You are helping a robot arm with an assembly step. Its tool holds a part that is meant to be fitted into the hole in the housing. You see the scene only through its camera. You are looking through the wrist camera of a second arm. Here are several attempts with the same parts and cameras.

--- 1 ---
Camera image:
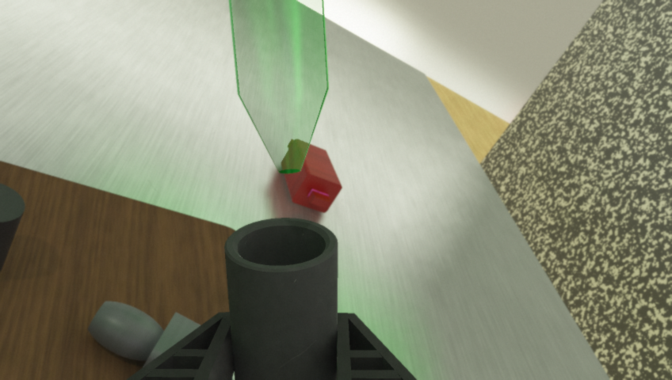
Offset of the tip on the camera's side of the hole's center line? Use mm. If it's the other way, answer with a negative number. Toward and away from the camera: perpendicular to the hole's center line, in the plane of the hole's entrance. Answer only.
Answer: -2

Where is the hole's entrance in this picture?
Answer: [281, 241]

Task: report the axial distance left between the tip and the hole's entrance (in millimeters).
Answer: 13

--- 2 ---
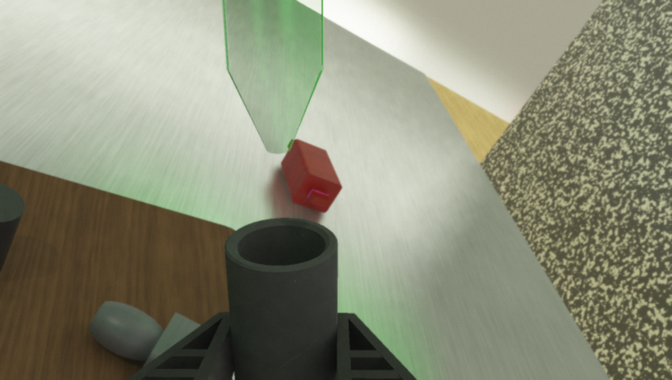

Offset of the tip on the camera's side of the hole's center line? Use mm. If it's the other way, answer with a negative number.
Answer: 0

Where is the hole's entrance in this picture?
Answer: [281, 241]

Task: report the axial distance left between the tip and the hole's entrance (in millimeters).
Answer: 18

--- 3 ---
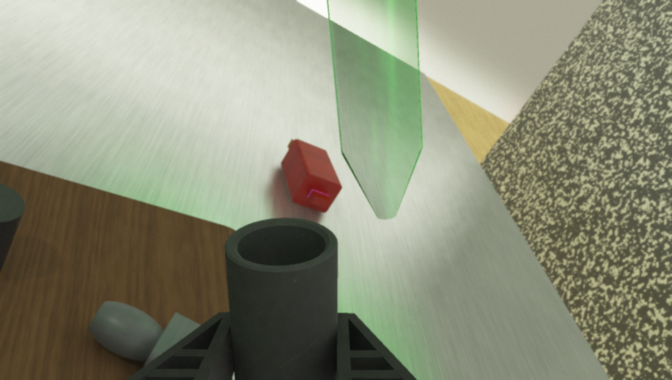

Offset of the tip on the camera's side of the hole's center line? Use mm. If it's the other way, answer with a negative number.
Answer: -11

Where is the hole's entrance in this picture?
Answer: [281, 241]

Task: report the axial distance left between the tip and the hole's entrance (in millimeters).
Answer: 0

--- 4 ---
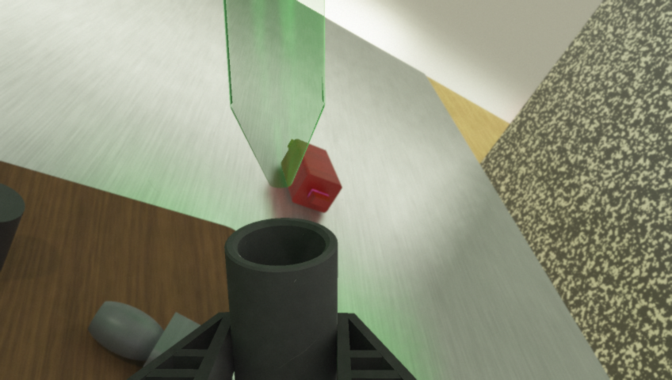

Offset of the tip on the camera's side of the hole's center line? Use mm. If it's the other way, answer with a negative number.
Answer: 0

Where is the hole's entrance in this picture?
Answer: [281, 241]

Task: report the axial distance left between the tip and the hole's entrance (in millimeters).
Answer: 11

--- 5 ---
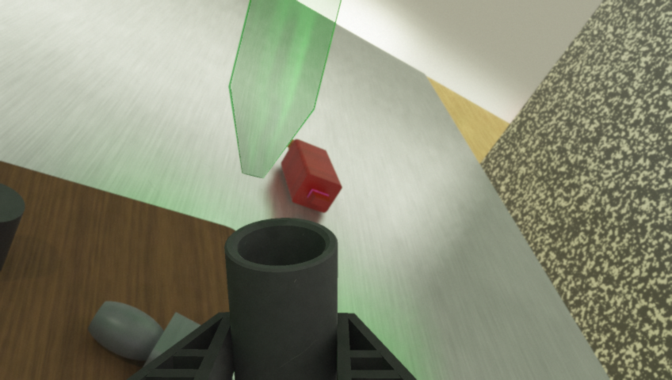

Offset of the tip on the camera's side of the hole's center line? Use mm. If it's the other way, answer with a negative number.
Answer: -2

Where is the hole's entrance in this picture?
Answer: [281, 241]

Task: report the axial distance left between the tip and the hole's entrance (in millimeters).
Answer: 12

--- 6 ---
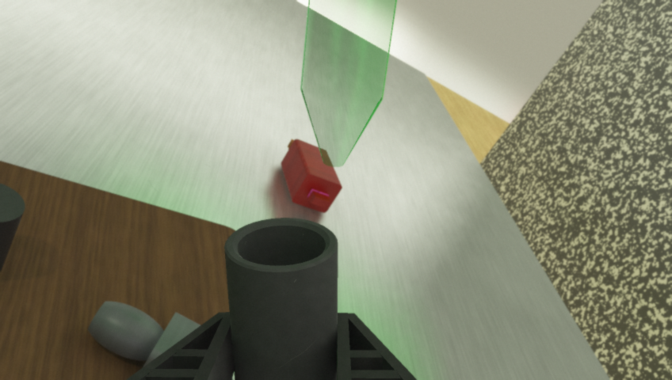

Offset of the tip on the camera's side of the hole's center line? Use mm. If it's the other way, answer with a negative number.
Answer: -12

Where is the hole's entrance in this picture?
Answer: [281, 241]

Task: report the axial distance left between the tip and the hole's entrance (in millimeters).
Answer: 10

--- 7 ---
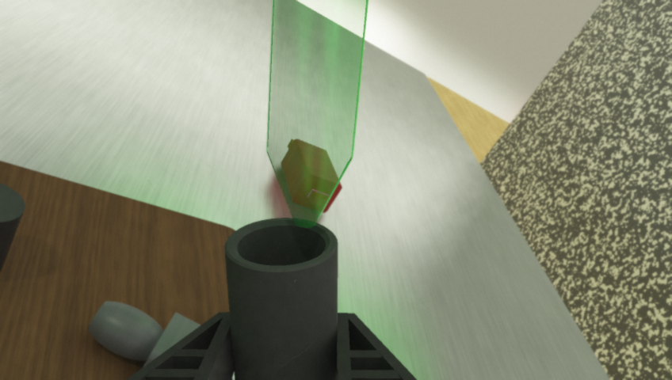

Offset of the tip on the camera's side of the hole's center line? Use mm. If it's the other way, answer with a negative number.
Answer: -4

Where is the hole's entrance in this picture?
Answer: [281, 241]

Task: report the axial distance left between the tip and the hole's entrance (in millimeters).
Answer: 2

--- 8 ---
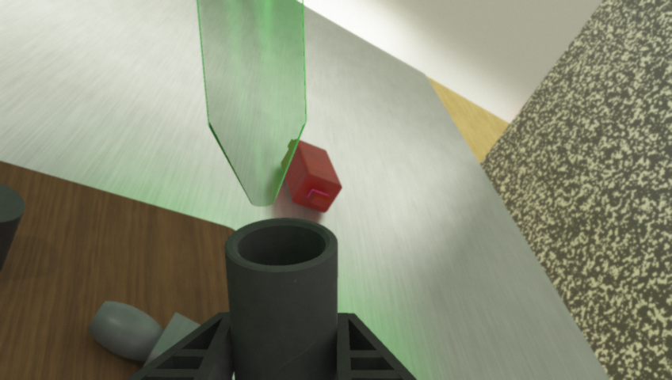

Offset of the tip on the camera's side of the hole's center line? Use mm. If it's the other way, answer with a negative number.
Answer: 5

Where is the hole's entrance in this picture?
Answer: [281, 241]

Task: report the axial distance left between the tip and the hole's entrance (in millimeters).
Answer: 10
